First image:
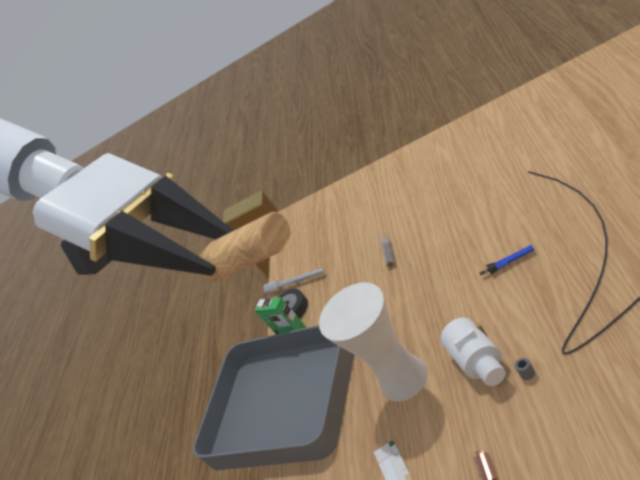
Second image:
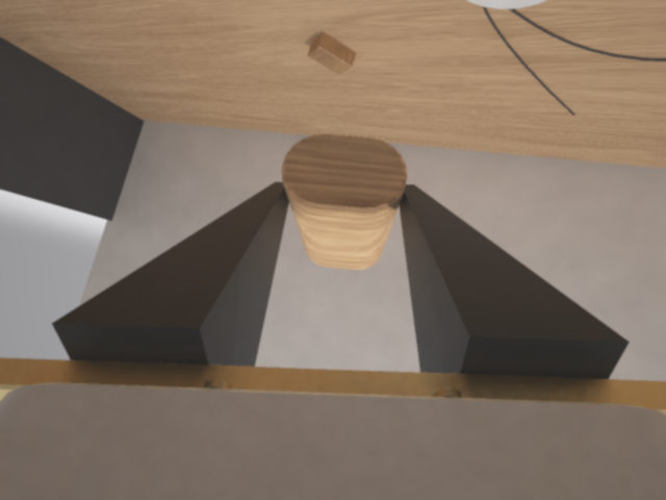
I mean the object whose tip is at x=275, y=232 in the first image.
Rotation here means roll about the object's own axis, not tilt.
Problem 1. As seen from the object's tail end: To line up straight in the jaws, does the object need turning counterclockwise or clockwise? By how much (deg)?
counterclockwise, 4°
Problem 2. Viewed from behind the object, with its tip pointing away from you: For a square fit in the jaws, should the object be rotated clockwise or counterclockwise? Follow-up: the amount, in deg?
counterclockwise, 4°
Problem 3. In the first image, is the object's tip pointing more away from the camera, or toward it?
toward
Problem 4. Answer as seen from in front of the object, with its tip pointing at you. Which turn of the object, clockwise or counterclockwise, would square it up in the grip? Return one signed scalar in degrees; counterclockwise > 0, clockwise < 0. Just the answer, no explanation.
-4
